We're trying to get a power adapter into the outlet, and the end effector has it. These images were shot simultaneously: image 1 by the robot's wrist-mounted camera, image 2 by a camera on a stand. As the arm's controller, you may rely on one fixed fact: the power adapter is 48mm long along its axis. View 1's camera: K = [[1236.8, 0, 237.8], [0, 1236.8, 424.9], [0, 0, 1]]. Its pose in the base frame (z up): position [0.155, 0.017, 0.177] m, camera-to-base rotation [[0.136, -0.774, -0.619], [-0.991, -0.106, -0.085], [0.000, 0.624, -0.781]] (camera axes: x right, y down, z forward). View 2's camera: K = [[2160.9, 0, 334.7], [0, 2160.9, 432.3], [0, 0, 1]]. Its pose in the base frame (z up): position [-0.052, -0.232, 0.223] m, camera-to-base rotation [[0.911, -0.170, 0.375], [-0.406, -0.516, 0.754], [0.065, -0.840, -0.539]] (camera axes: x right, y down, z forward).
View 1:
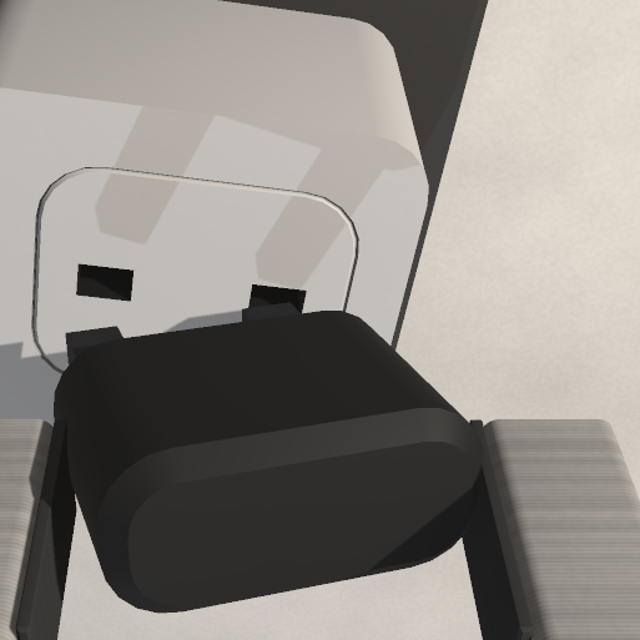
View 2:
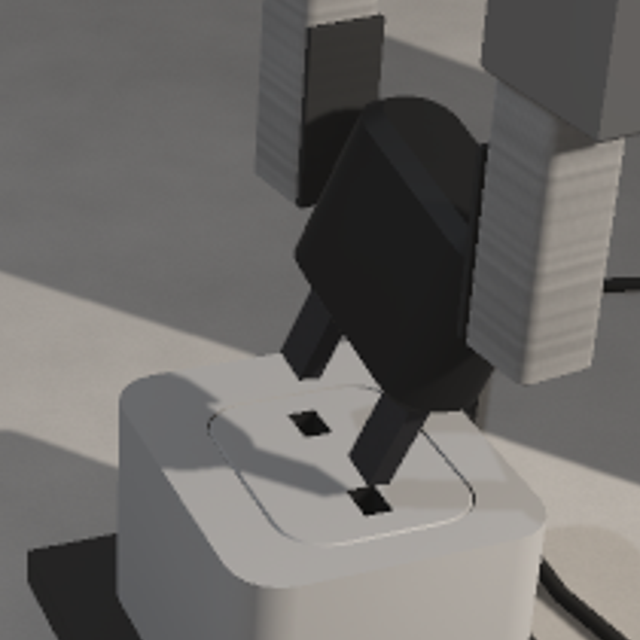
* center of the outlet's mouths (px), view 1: [191, 292]
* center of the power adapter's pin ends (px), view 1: [180, 330]
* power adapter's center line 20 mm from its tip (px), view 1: [224, 397]
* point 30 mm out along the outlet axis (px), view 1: [183, 442]
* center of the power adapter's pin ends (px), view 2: [332, 418]
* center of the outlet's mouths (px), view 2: [339, 461]
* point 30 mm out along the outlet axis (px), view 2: [352, 286]
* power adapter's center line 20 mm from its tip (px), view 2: [385, 320]
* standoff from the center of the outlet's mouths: 7.2 mm
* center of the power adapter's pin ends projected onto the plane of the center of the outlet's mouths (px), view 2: [329, 458]
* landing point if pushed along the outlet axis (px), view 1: [182, 299]
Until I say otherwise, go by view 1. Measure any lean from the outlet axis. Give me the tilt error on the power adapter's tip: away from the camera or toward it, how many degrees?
Away from the camera, 13°
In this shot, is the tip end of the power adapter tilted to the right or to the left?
It's tilted to the left.
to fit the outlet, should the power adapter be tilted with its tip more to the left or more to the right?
right
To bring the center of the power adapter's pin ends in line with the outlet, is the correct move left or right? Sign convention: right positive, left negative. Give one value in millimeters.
+1.1
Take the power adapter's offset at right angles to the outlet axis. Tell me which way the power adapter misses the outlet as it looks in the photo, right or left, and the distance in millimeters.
Left, 1.1 millimeters
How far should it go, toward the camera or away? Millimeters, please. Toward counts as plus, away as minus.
+1.1 mm
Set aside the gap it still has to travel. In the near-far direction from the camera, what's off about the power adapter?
It's too far from the camera.
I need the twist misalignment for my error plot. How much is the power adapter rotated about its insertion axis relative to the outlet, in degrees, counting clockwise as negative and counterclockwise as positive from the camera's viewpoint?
8°
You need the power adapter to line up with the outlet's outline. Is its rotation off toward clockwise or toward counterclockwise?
It's off toward counterclockwise.
